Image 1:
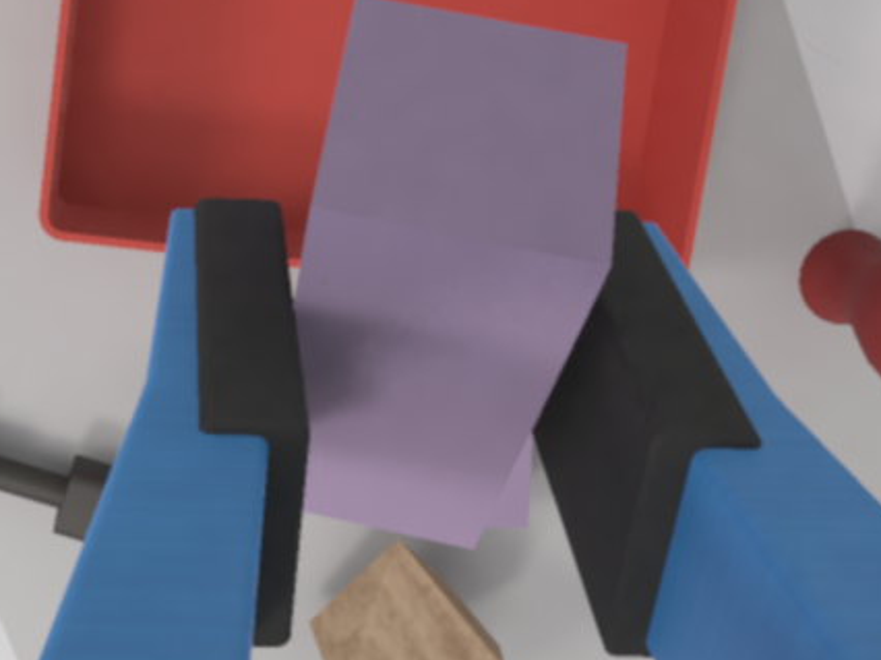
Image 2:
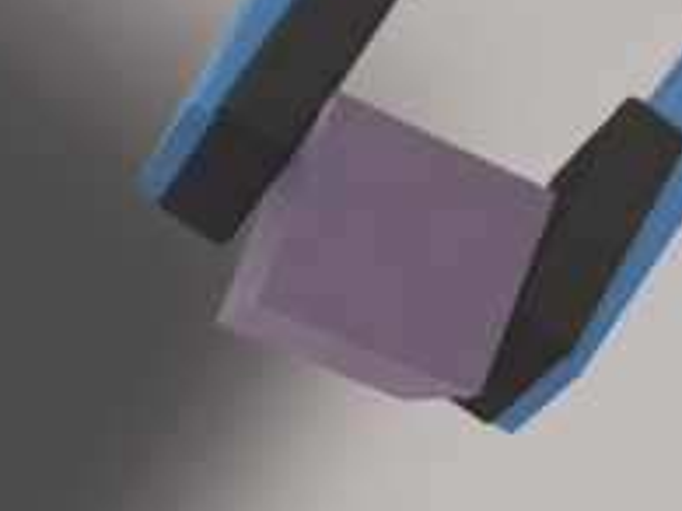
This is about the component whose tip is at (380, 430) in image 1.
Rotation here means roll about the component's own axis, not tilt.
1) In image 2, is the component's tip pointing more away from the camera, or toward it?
Toward

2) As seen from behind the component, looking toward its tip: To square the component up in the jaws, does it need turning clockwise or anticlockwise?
Anticlockwise
